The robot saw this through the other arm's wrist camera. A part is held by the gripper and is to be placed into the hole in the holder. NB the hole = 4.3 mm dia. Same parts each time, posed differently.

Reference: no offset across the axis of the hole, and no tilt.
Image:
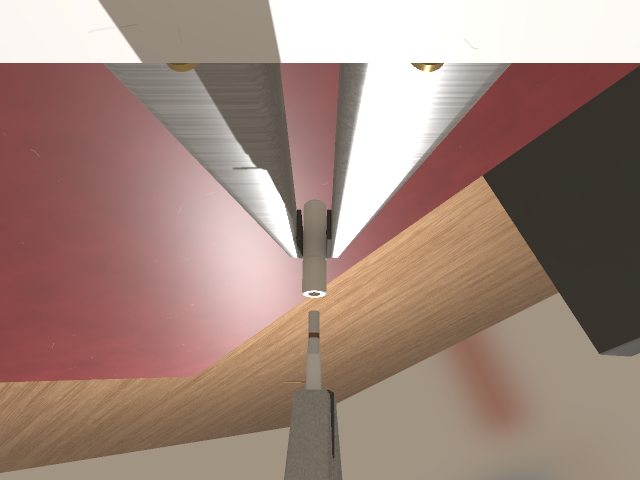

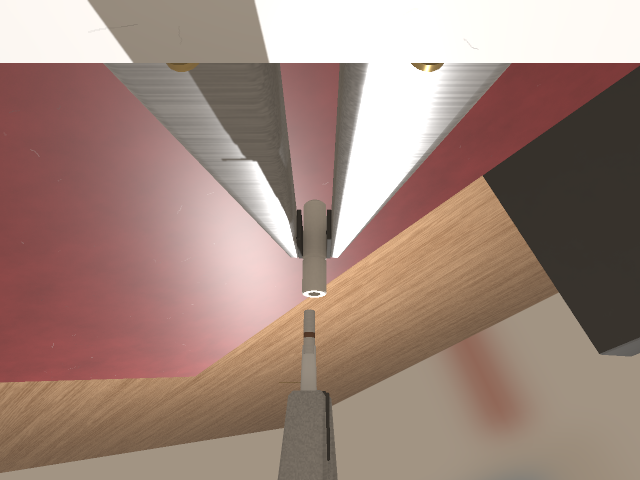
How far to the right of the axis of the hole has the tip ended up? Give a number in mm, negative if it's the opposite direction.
-1.7
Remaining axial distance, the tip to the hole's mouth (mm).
7.3 mm

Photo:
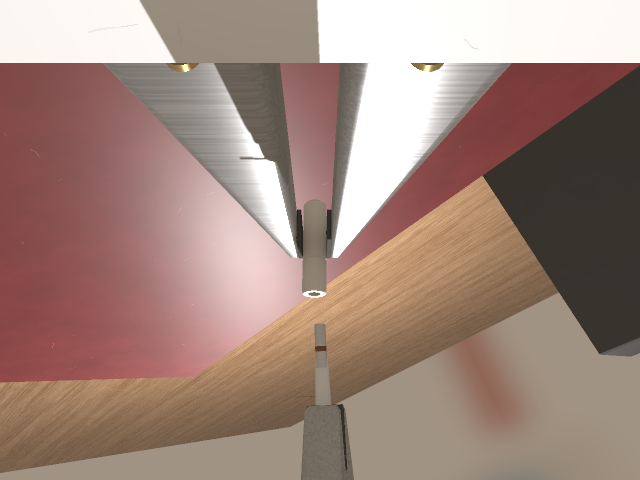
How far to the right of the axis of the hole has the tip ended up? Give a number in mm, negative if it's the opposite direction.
2.1
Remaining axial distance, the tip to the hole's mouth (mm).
11.0 mm

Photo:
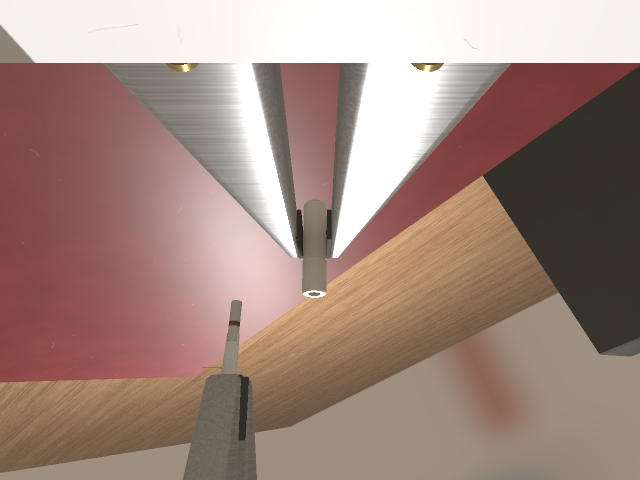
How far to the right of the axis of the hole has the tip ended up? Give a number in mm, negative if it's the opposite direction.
-28.6
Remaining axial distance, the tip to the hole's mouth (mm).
1.7 mm
